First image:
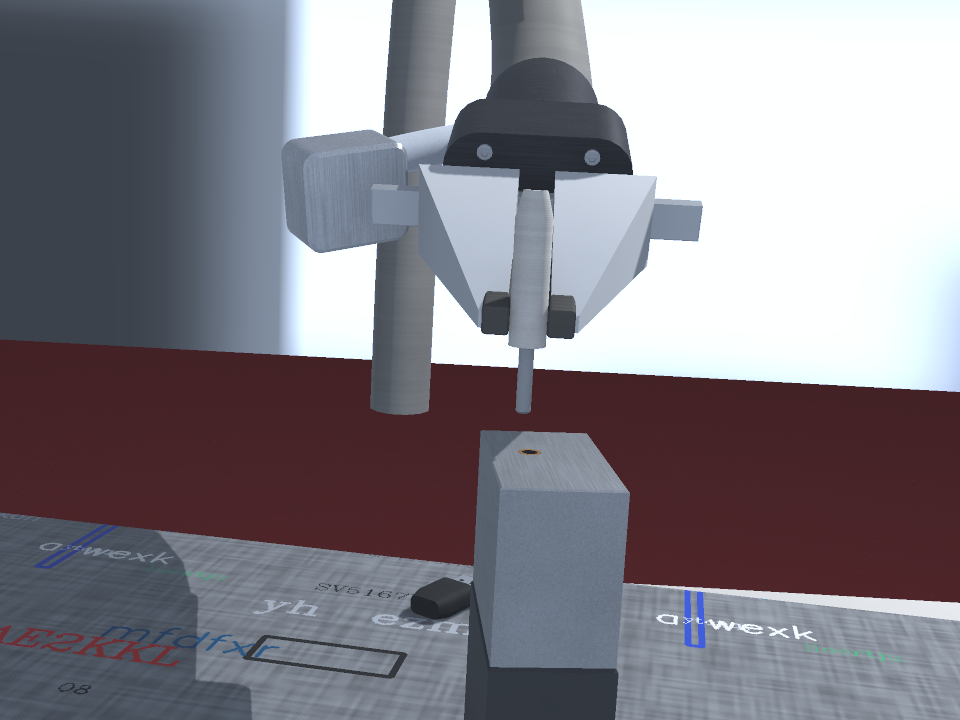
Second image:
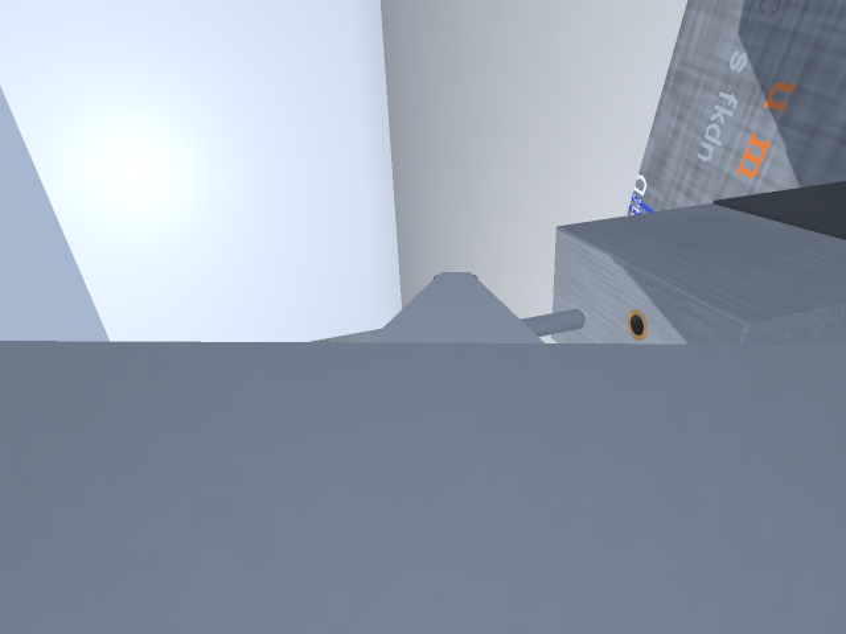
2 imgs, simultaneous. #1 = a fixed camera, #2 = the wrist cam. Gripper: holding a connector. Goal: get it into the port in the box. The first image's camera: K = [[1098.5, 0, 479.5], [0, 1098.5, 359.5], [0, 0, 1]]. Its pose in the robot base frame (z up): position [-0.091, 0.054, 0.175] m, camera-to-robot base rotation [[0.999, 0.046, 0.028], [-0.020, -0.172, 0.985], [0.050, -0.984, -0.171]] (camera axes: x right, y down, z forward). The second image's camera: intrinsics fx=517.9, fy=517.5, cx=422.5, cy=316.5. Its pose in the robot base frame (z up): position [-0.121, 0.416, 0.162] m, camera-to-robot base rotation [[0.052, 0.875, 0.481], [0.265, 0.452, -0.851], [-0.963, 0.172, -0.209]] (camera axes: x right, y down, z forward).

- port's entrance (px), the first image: (529, 452)
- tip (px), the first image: (523, 412)
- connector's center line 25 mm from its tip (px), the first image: (528, 319)
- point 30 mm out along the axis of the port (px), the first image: (536, 342)
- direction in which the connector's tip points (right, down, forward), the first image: [-0.05, 0.98, 0.17]
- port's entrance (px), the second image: (637, 325)
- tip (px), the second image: (581, 318)
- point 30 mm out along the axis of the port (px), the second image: (495, 353)
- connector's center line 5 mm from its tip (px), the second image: (557, 322)
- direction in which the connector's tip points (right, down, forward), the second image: [0.96, -0.17, 0.21]
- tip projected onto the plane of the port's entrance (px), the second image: (631, 308)
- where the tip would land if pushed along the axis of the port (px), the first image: (520, 453)

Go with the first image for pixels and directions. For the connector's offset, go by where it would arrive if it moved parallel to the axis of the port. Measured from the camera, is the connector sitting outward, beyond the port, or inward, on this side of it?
Inward

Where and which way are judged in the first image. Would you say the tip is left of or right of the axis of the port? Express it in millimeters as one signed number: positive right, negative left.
-2.4

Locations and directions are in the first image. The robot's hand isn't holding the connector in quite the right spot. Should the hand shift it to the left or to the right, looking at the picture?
It should shift it to the right.
